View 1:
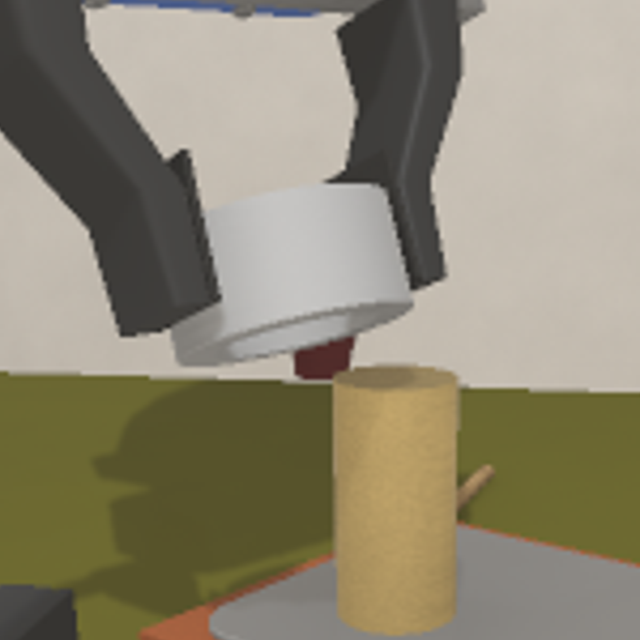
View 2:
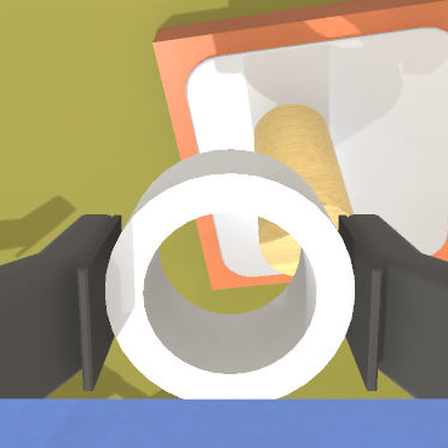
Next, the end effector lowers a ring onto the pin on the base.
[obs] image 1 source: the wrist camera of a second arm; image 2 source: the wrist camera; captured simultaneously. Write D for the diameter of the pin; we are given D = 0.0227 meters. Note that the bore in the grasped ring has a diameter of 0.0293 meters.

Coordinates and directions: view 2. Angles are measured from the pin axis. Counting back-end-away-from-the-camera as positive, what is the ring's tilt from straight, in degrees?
-21.1 degrees
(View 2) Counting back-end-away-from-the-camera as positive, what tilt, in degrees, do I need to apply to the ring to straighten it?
21.1 degrees
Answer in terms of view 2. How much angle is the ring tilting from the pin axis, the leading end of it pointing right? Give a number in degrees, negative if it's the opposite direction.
-2.6
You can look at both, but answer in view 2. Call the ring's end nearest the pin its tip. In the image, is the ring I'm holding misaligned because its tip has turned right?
No
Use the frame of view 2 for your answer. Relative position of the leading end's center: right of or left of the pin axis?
Left
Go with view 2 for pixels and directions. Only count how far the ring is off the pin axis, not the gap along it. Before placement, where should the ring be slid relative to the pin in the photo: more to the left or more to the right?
It should be slid more to the right.
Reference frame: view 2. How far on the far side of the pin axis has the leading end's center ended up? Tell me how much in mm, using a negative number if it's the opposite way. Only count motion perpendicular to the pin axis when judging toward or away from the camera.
-7.8
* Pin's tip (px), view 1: [395, 377]
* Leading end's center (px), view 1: [296, 336]
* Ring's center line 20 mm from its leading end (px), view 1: [270, 225]
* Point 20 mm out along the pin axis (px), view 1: [395, 266]
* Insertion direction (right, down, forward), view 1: [-0.02, 0.97, 0.23]
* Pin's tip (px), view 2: [309, 241]
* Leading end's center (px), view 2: [230, 248]
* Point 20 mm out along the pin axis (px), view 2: [321, 313]
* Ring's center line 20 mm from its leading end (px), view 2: [229, 294]
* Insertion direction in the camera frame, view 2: [0.01, -0.51, 0.86]
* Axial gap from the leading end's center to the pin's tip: 8.8 mm
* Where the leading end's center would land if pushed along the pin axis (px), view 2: [230, 220]
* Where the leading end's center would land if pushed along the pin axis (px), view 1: [296, 386]
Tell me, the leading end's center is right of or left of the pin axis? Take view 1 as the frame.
Left
